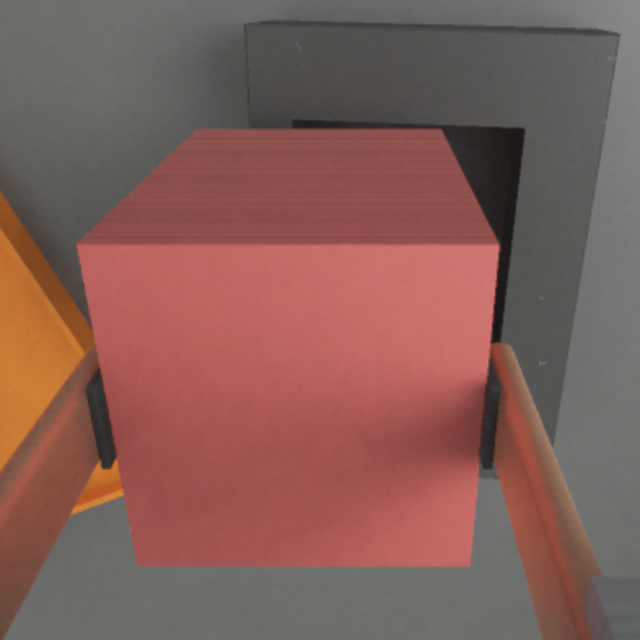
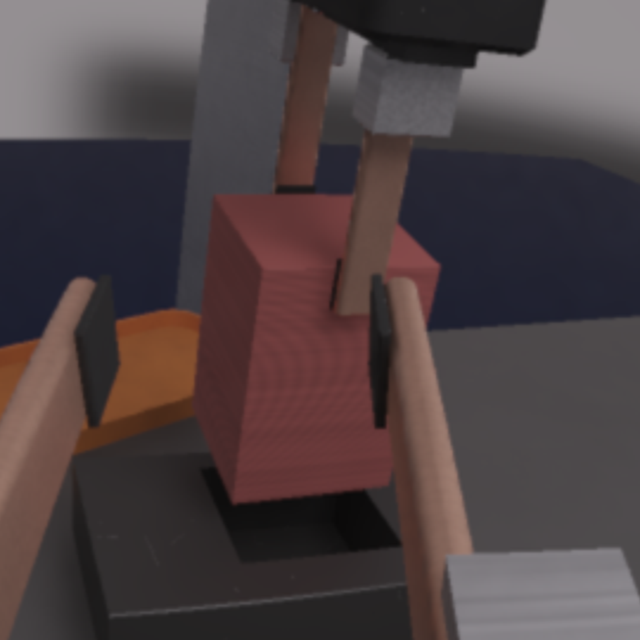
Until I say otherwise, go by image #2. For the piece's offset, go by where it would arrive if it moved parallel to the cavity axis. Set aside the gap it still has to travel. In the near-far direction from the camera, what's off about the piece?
It's too far from the camera.
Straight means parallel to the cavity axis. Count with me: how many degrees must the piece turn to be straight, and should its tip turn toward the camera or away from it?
6 degrees, toward the camera.
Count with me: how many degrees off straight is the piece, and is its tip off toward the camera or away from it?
6 degrees, away from the camera.
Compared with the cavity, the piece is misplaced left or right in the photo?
Left
